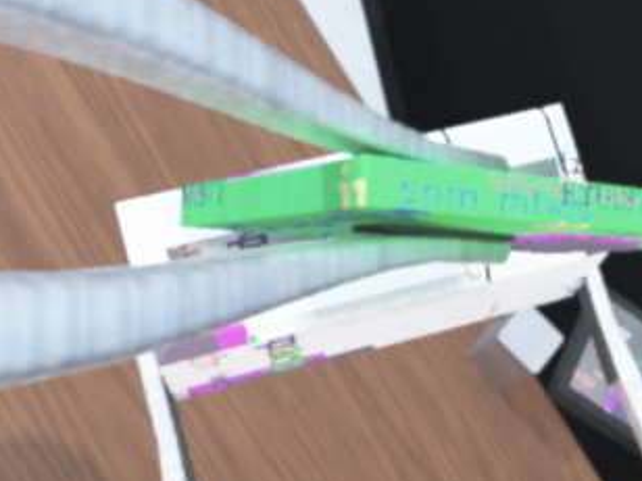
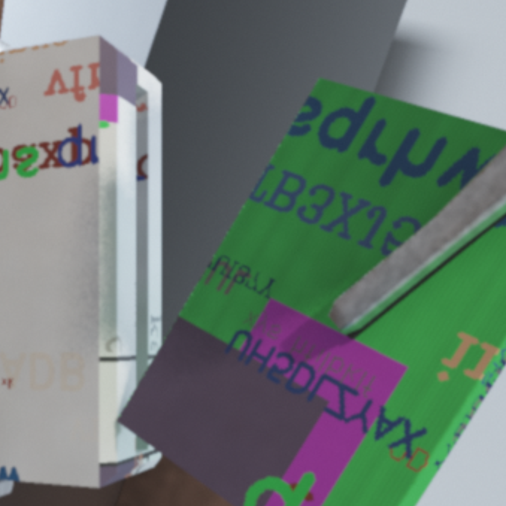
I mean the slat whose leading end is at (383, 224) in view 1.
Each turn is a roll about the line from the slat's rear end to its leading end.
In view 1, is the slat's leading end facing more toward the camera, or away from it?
away

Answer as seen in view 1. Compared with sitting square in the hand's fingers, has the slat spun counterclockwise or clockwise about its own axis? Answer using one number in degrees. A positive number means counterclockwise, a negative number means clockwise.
-2

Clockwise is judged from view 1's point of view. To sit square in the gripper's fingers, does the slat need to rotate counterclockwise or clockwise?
counterclockwise

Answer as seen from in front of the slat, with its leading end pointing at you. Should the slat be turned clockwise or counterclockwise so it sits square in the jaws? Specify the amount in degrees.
clockwise, 2°
